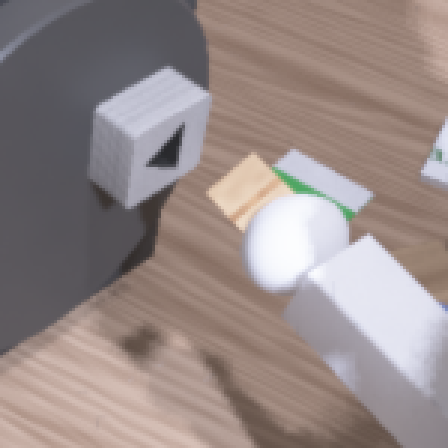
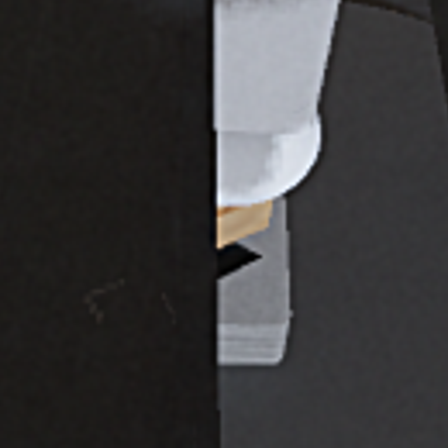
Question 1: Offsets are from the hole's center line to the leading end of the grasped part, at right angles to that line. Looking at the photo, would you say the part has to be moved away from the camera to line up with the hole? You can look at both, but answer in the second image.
Yes
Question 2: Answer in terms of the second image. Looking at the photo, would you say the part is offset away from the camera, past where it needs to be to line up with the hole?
No
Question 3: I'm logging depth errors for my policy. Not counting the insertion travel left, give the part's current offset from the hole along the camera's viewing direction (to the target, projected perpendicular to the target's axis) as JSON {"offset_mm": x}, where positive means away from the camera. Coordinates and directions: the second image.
{"offset_mm": -3.1}
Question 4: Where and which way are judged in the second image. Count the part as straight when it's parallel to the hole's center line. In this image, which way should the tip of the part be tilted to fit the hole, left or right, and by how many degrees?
Right, 2 degrees
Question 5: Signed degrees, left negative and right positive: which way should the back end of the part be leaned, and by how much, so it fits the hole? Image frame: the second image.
-2°
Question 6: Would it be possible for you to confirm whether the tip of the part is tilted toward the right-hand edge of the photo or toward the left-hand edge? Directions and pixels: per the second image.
It is tilted toward the left-hand edge.
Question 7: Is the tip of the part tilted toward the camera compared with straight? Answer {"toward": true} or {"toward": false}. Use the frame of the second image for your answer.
{"toward": true}
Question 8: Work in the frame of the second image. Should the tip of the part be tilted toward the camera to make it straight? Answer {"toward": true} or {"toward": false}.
{"toward": false}
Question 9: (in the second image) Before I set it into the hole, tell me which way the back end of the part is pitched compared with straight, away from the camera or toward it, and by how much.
Away from the camera by 11°
